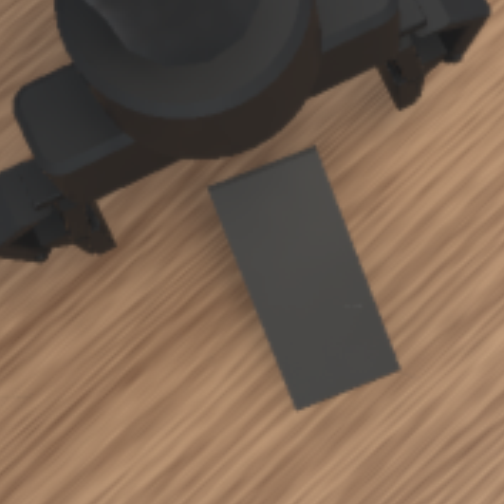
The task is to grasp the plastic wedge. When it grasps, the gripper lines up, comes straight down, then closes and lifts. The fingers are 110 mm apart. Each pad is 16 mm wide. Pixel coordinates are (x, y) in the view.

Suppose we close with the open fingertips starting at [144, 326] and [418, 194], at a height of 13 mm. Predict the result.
It's held firmly, and lifts cleanly.
